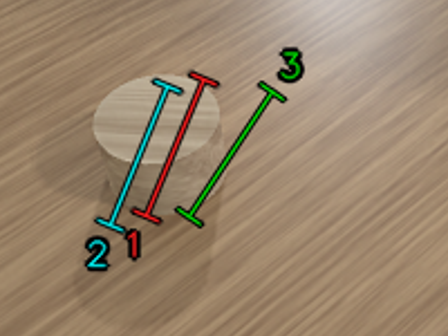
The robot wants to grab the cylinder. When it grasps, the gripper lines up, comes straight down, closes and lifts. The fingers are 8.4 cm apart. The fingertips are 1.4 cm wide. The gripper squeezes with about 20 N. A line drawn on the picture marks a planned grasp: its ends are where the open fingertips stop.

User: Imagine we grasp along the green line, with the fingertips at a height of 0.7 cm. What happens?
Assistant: It slips out as the fingers close.
